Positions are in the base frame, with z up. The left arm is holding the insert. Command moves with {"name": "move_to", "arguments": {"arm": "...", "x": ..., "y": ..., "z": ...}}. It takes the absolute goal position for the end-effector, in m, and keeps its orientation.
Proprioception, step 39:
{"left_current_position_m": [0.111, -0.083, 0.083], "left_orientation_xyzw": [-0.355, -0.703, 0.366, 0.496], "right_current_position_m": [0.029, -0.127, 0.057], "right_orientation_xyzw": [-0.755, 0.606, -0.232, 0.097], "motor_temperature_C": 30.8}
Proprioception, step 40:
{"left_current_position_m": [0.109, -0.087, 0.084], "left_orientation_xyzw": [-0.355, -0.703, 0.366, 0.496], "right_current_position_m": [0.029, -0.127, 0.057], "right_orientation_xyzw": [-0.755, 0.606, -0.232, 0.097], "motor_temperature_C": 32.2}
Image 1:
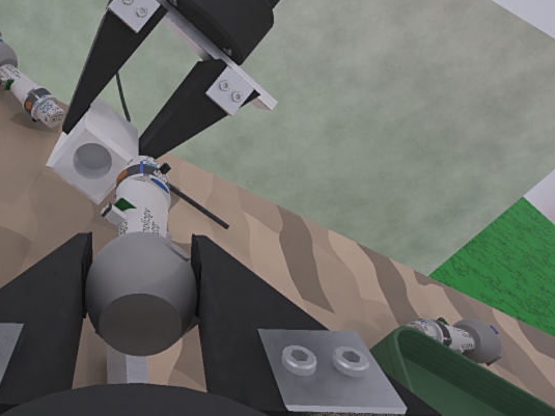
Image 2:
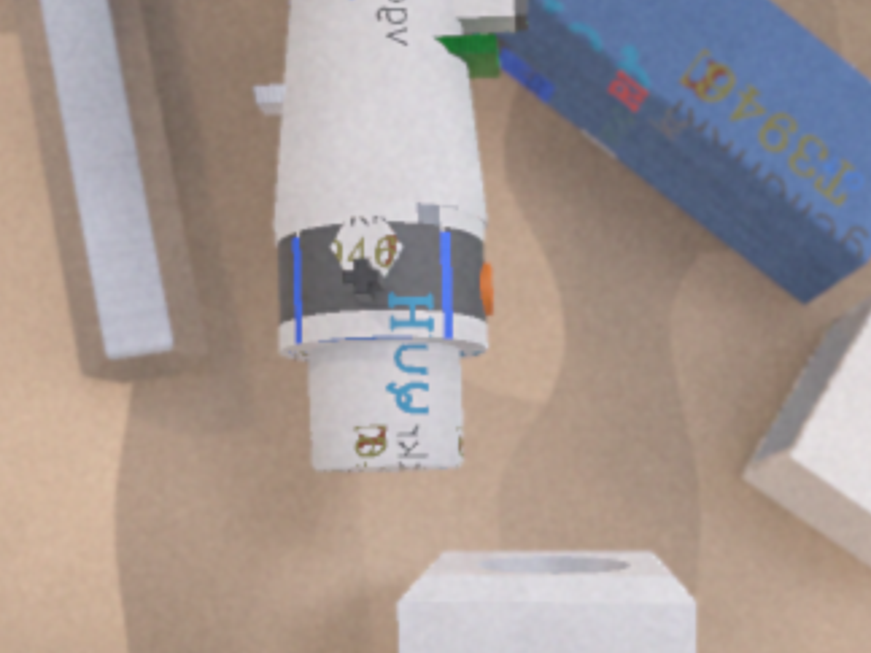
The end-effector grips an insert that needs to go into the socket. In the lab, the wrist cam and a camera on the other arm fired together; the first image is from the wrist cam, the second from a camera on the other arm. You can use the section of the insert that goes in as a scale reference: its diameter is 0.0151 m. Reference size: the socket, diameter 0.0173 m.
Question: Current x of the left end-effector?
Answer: 0.109

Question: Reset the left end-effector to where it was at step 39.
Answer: {"name": "move_to", "arguments": {"arm": "left", "x": 0.111, "y": -0.083, "z": 0.083}}
